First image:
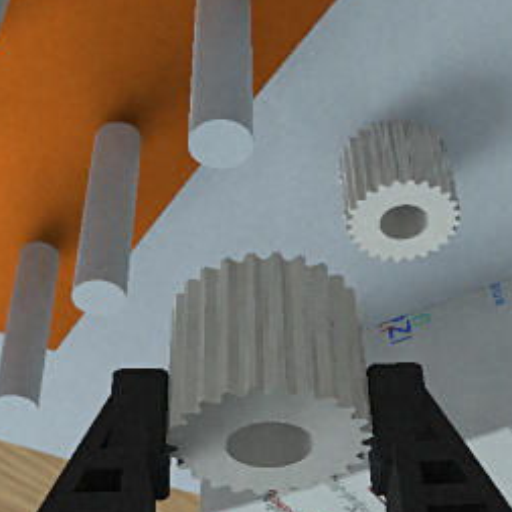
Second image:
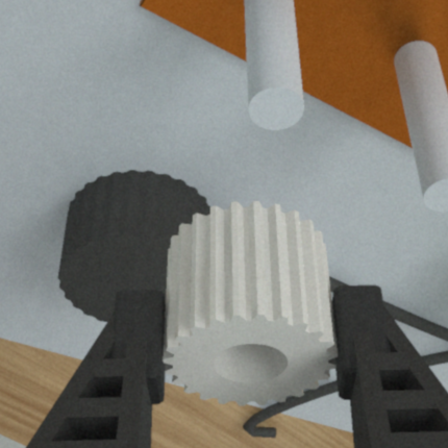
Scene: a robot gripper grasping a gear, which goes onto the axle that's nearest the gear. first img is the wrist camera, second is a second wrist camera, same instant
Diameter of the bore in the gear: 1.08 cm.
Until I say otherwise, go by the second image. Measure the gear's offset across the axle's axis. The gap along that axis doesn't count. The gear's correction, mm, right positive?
6.3 mm
